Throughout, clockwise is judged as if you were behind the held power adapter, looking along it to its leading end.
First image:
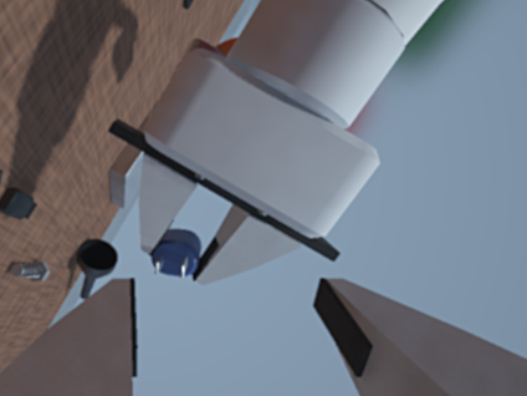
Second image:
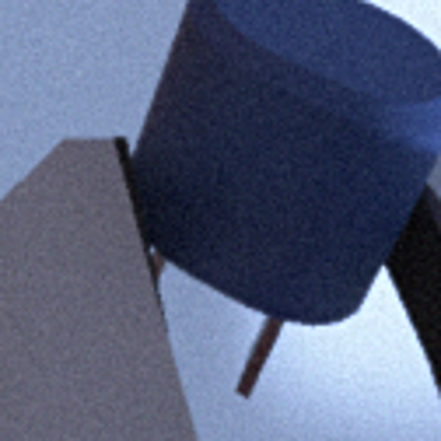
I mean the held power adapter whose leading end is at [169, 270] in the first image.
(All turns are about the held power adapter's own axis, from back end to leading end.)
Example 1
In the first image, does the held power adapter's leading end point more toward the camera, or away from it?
toward

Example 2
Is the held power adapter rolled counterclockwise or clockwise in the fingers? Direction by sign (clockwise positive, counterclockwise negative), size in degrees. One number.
29
